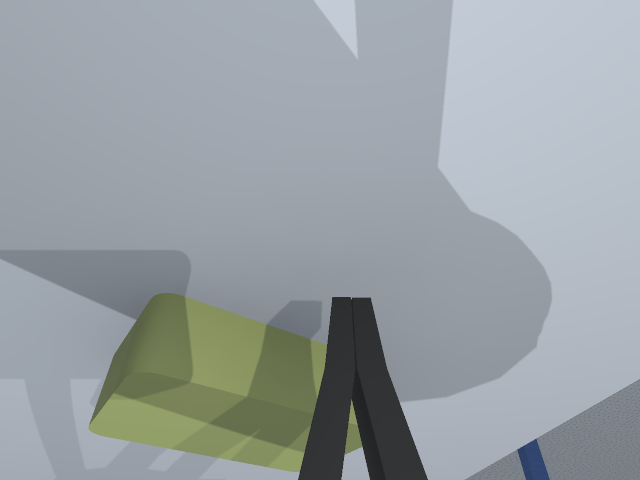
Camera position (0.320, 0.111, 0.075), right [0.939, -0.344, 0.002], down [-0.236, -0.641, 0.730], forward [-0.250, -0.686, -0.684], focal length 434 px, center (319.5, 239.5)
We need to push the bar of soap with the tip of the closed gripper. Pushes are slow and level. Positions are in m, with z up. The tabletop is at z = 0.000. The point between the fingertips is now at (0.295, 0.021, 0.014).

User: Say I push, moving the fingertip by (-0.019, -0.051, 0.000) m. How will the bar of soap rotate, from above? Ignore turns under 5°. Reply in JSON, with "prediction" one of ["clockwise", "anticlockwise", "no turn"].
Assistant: {"prediction": "clockwise"}

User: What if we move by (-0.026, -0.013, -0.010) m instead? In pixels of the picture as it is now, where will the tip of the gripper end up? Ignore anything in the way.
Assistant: (278, 324)

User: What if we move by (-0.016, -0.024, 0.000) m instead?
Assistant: (321, 366)

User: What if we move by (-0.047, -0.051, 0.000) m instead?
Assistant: (266, 413)

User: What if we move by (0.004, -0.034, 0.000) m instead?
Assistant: (396, 370)
